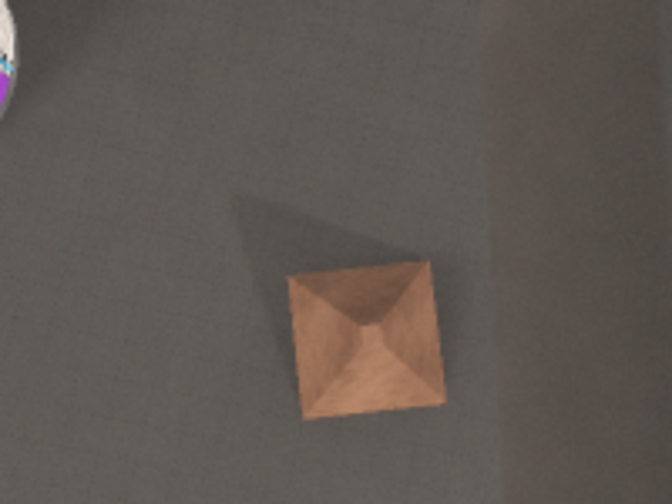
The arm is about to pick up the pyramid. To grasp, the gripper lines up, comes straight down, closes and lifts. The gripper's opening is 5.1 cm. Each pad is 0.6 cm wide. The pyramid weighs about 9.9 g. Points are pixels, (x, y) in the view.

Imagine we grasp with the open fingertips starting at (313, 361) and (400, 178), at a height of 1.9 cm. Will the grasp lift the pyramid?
No
